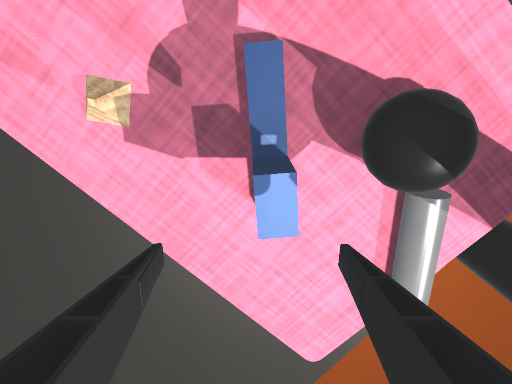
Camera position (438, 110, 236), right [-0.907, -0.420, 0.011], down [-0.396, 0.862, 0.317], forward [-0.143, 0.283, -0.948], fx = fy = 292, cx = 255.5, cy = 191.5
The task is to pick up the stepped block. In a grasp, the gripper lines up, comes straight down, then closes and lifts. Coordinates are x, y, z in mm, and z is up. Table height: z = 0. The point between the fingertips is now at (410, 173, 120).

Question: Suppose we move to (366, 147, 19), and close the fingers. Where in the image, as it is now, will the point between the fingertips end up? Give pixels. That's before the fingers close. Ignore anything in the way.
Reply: (317, 181)

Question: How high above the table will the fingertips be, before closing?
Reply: 19 mm

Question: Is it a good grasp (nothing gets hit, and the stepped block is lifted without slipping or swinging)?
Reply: No.

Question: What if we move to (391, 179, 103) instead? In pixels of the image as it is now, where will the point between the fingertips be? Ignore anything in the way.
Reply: (280, 260)

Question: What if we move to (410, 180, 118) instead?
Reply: (244, 265)
